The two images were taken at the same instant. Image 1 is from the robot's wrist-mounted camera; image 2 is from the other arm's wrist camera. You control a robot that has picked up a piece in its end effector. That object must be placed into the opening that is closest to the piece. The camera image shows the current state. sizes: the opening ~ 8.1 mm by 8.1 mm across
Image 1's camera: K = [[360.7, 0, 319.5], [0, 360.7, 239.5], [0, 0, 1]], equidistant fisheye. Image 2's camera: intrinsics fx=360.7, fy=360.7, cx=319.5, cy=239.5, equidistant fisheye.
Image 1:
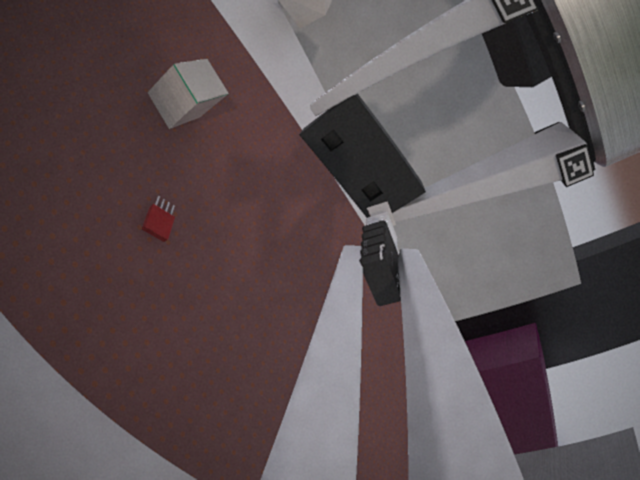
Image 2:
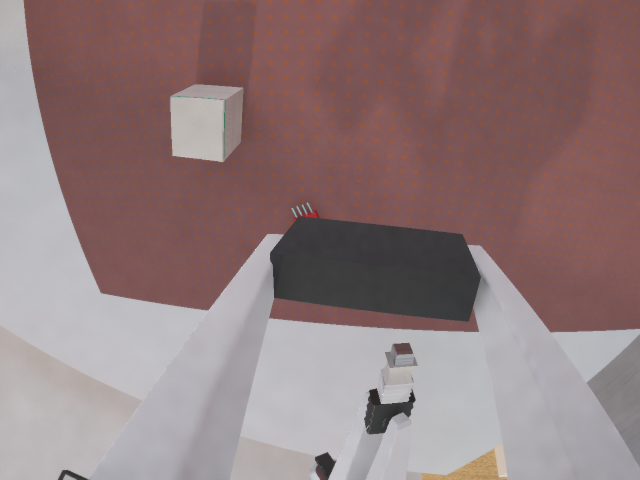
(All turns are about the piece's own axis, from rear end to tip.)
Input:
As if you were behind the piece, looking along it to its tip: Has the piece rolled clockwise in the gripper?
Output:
no

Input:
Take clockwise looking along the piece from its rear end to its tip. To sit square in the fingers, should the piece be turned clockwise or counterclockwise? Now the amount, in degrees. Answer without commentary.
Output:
24° clockwise

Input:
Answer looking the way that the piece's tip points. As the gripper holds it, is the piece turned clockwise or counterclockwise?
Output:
counterclockwise
